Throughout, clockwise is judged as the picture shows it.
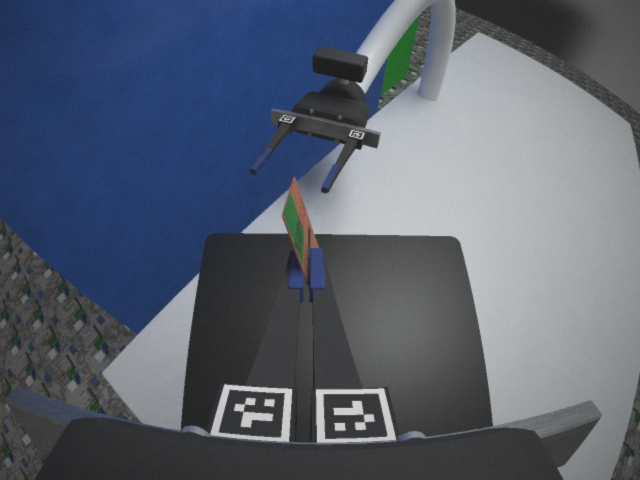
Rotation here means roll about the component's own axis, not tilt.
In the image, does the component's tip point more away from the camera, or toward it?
Away
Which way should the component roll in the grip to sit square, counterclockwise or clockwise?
Clockwise
